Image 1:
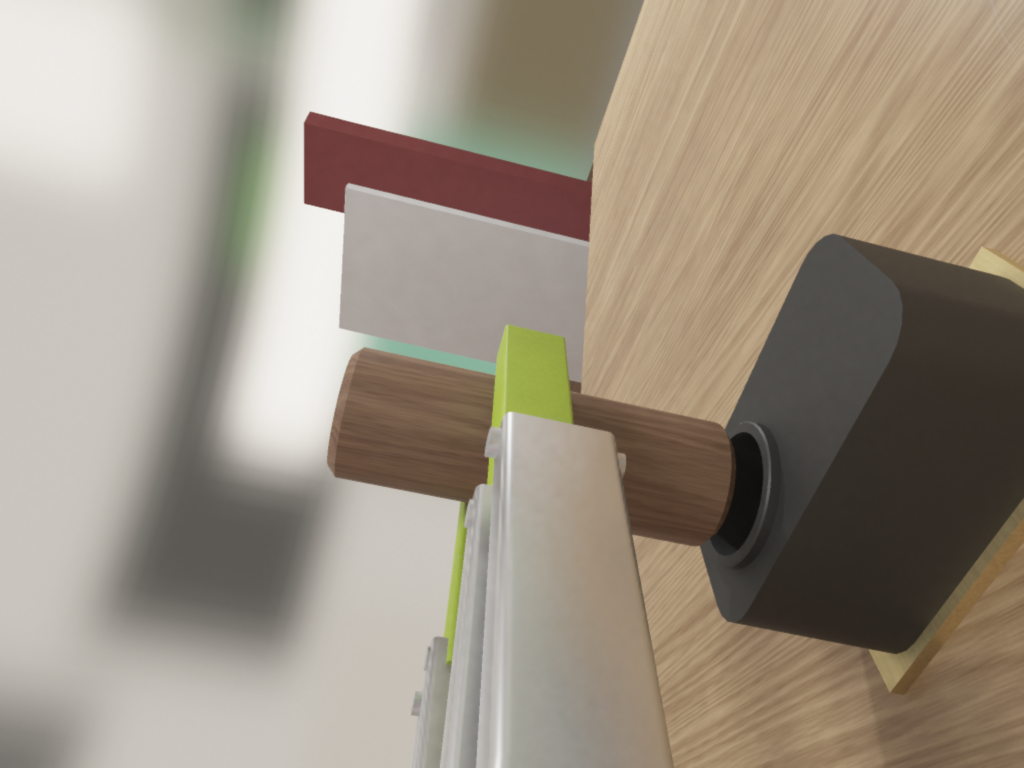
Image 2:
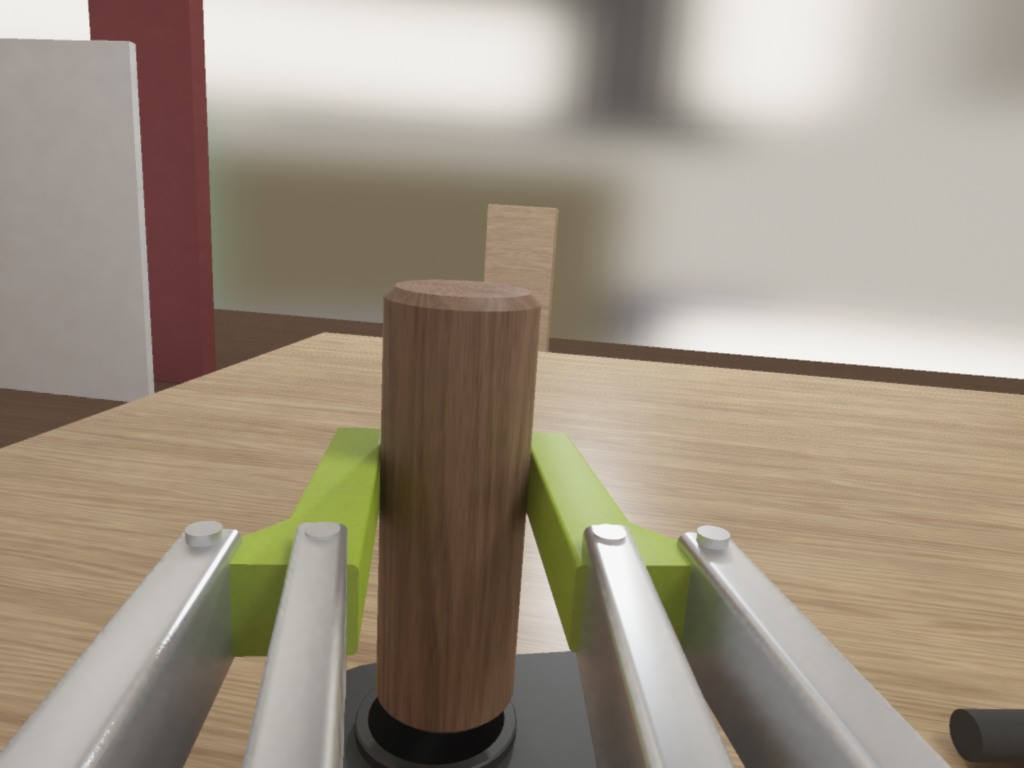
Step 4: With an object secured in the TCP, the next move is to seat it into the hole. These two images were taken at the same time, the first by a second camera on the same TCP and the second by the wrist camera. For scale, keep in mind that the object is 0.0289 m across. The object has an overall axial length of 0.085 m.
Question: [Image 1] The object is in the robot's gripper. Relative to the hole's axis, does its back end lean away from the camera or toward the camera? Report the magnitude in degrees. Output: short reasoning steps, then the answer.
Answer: If it were straight, the object would be seen about 68° from end-on
It's seen about 67° from end-on
Its back end leans 68 - 67 = 1° toward the camera, so its tip points away from the camera
Answer: toward, 1°
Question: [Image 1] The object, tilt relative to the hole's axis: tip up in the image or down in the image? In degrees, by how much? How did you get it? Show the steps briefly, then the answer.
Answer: Tip at [710, 485]
50 mm back along its center line: [500, 442]
If it were straight, that would be at [500, 440]
The difference has a component of 2.0 px down in the image
At about 4.48 px/mm, that's 2.0 / 4.48 = 0.4 mm
Its back end leans asin(0.4 / 50) = 0° that way
Answer: 0°
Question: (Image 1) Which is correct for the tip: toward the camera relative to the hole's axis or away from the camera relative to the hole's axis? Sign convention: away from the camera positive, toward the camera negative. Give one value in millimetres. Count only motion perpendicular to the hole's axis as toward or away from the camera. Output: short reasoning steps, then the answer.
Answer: Image 1: tip at [710, 485], hole at [732, 492]
Image 2: tip at [445, 691], hole at [436, 714]
Let g be the gap along the axis, d the offset away from image 1's camera, and s the offset downward in image 1
s ≈ -0.7 mm
In image 1 it looks 5.1 mm out along the axis: 0.92 g + 0.4 d = 5.1
In image 2 it looks 1.5 mm across the axis (right is positive): -0.65 d - 0.76 s = 1.5
Solving: g = 6.2 mm, d = -1.5 mm
Answer: -1.5
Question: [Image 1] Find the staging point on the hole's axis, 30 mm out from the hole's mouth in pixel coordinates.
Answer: [609, 466]
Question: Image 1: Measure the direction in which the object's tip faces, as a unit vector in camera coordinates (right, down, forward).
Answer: [0.97, 0.21, 0.11]
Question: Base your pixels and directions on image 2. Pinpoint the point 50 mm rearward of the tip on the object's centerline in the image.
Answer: [455, 469]
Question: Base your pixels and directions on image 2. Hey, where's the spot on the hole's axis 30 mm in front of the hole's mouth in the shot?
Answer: [442, 587]
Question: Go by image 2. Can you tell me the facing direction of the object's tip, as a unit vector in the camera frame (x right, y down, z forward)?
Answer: [-0.06, 0.97, 0.24]
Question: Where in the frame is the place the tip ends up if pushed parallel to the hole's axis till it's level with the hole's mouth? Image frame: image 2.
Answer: [444, 717]
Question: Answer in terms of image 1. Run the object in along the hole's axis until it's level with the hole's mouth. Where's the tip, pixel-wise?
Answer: [736, 490]
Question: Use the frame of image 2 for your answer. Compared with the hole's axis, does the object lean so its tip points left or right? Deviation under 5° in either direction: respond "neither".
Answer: neither
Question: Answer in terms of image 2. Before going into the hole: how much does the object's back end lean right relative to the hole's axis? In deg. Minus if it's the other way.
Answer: 0
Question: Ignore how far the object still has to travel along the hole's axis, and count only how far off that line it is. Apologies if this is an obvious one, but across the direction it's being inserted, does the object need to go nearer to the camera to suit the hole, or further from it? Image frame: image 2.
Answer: further
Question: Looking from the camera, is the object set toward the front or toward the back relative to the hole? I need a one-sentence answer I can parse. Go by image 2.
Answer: It is set toward the front.
